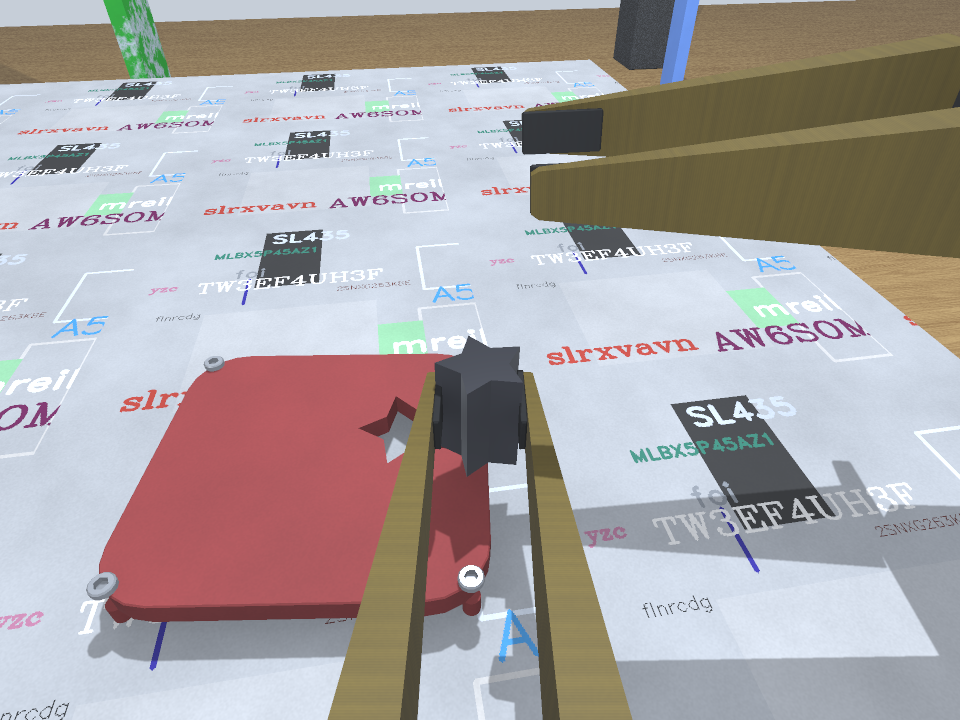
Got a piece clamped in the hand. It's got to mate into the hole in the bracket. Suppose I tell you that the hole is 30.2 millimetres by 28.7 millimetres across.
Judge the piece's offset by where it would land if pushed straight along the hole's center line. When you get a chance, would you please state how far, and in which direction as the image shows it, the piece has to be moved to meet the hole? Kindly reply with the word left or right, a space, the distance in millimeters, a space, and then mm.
left 22.5 mm
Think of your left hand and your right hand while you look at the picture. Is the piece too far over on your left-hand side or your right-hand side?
It's too far over on the right-hand side.
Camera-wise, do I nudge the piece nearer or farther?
farther
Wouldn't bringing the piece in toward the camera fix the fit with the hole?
No
